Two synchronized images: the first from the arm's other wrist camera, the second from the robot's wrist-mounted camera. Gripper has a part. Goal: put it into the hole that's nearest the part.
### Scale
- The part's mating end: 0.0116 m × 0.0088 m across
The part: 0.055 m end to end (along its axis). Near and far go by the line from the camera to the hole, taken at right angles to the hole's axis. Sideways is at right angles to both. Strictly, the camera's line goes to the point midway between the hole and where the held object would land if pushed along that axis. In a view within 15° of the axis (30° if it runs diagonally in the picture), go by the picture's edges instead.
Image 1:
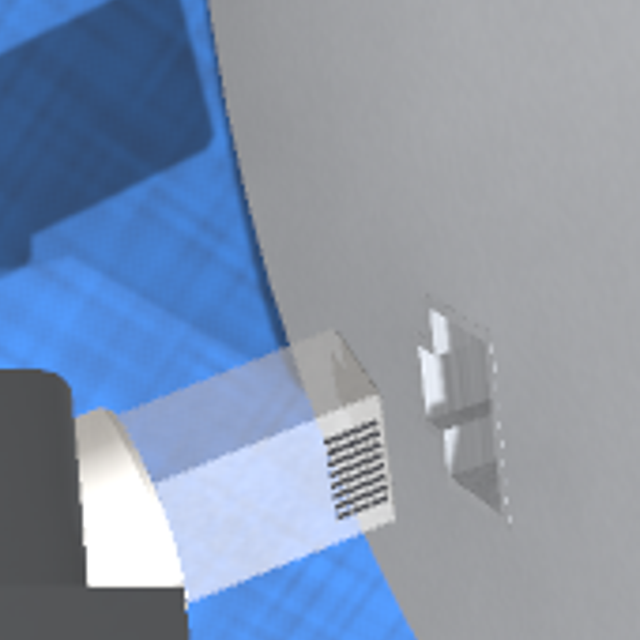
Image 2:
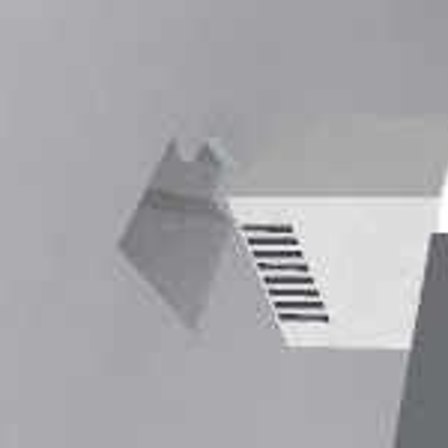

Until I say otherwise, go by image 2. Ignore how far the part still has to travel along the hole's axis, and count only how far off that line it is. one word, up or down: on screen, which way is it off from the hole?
up
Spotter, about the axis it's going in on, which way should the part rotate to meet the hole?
Counterclockwise
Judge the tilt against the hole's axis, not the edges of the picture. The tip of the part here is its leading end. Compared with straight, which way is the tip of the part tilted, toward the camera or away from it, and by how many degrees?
Away from the camera, 4.7°
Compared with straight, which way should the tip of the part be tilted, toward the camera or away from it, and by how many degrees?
Toward the camera, 4.7°
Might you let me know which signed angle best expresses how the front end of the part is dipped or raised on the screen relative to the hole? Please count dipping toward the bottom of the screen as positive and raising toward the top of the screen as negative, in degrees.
+7.7°
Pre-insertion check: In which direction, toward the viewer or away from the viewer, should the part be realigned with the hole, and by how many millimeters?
Toward the viewer, 1 mm
